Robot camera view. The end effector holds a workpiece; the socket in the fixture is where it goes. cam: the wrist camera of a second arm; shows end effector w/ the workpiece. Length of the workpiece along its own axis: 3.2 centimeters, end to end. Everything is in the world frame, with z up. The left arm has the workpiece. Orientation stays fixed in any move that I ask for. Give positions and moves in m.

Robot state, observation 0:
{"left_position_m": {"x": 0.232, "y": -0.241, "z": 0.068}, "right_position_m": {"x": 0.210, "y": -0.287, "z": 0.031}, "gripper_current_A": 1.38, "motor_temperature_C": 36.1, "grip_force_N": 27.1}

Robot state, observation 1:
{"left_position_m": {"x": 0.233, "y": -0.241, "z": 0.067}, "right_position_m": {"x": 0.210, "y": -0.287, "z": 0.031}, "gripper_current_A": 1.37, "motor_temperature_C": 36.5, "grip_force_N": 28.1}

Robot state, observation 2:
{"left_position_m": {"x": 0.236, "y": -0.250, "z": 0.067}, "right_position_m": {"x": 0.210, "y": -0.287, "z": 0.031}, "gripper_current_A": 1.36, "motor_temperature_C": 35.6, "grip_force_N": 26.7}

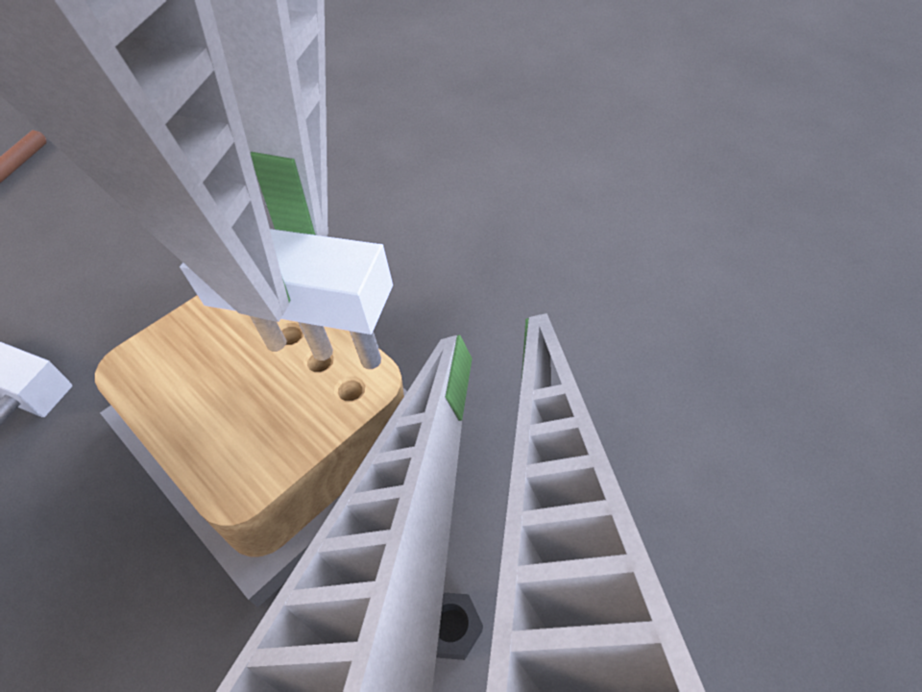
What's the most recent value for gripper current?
1.36 A
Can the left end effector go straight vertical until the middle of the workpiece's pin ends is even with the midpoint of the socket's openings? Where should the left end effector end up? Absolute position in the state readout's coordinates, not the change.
{"x": 0.236, "y": -0.250, "z": 0.057}
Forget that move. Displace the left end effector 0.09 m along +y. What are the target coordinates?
{"x": 0.236, "y": -0.160, "z": 0.067}
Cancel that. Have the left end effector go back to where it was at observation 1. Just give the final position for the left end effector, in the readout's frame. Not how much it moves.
{"x": 0.233, "y": -0.241, "z": 0.067}
